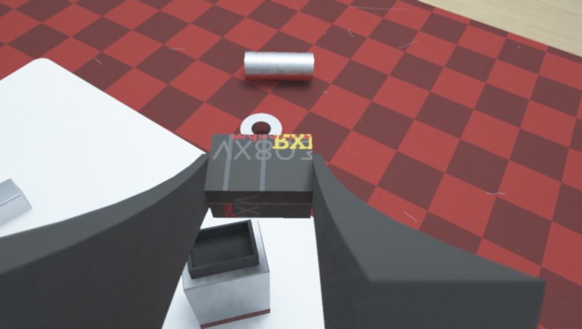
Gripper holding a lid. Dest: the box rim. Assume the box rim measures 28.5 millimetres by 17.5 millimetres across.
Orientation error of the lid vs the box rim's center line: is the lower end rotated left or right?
Right
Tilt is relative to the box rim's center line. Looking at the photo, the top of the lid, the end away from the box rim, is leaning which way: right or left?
left
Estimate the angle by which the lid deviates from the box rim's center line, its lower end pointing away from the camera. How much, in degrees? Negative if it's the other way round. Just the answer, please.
1
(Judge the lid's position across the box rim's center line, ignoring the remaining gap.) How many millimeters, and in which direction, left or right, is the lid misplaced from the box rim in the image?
18.4 mm, right
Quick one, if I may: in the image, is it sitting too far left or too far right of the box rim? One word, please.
right
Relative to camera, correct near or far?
Near
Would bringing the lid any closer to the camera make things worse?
No
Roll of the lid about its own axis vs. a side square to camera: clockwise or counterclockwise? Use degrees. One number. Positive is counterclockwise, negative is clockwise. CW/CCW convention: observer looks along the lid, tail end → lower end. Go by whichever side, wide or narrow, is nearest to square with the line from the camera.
-7
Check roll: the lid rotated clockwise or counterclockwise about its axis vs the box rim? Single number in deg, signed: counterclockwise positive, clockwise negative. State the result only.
-14
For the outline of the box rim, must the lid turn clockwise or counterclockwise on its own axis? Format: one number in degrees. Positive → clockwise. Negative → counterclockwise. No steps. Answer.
-14
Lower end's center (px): [263, 190]
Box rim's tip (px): [220, 243]
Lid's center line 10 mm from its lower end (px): [261, 175]
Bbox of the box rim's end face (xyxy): [183, 218, 258, 270]
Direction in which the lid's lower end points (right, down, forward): [0.00, 0.58, 0.82]
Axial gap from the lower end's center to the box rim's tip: 32.5 mm
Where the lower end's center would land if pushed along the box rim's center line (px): [264, 232]
